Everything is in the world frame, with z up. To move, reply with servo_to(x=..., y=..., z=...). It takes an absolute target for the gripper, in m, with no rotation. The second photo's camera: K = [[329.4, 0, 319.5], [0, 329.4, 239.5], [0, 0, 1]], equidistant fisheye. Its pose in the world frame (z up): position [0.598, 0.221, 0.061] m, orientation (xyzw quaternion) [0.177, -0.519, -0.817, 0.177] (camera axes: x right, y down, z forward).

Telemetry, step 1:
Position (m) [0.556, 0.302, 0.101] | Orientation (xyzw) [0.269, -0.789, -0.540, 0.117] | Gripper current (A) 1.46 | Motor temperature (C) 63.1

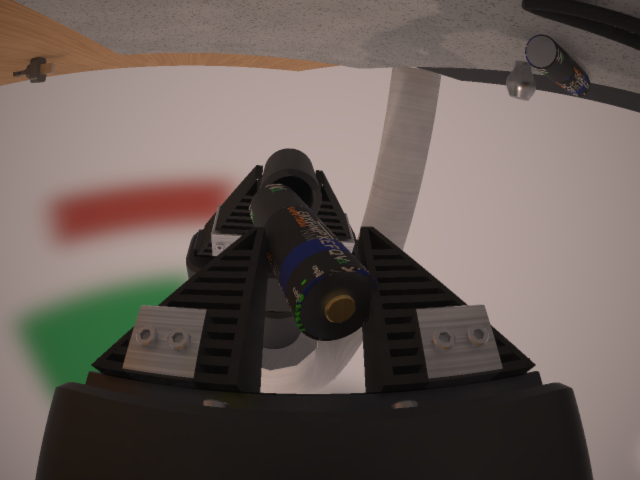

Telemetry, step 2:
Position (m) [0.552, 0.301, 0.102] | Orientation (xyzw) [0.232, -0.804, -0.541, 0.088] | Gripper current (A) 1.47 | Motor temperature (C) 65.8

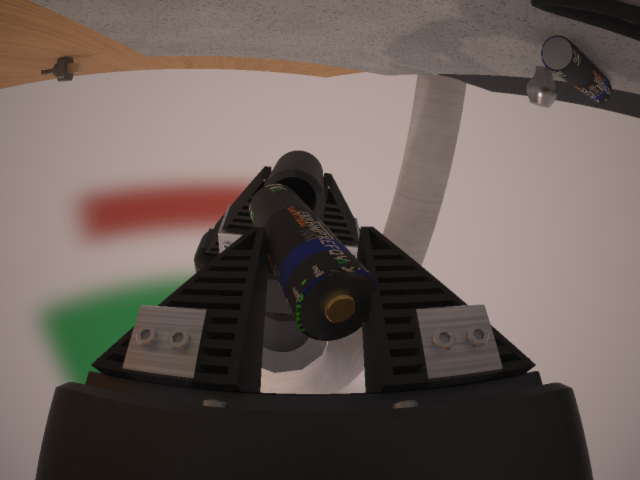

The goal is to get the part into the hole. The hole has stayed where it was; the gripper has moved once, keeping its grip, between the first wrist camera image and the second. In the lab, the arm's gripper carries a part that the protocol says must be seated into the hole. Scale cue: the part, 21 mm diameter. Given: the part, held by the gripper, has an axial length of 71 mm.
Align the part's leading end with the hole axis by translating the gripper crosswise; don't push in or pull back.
servo_to(x=0.546, y=0.298, z=0.102)
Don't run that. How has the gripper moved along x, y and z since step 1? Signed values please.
[-0.004, -0.001, 0.001]
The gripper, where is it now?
[0.552, 0.301, 0.102]
